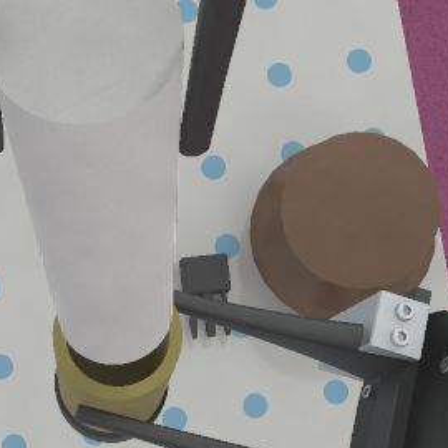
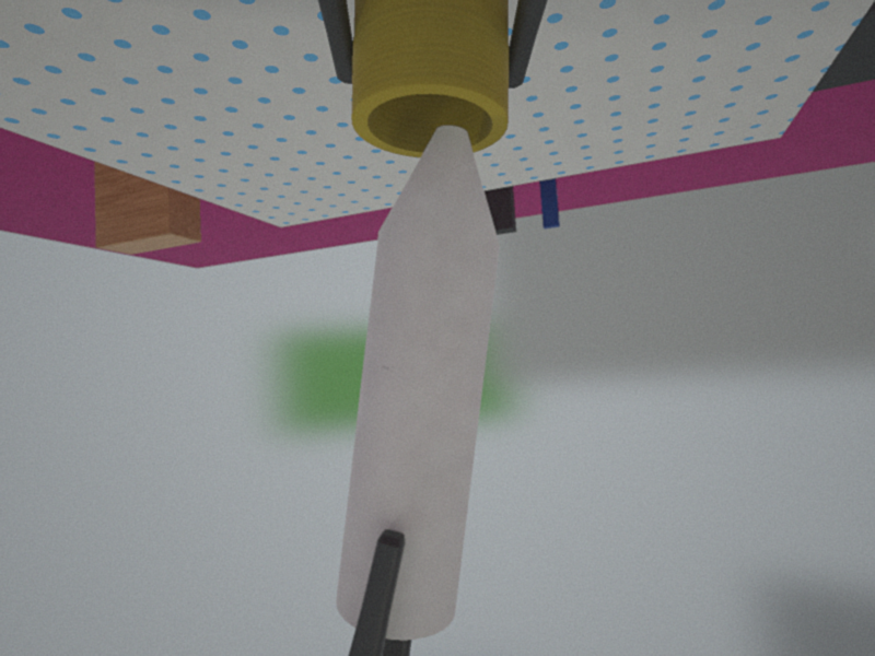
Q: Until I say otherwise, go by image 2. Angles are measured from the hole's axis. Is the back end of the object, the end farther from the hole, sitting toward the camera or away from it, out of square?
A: Away from it
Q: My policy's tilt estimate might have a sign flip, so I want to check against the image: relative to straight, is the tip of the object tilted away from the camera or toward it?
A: The tip is tilted toward the camera.
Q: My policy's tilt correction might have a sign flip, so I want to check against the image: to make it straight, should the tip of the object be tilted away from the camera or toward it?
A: The tip should be tilted away from the camera.
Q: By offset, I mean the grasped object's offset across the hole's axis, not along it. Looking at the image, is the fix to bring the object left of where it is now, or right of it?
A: The fix is to bring it left.
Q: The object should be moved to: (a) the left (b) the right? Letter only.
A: a
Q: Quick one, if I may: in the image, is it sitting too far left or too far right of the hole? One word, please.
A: right
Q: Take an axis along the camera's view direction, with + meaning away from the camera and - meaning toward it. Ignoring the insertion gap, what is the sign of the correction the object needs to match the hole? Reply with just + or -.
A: +
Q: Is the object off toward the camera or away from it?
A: toward
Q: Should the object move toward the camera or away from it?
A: away
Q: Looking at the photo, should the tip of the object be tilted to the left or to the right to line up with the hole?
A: To the left.
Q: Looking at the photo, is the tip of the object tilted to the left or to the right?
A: To the right.
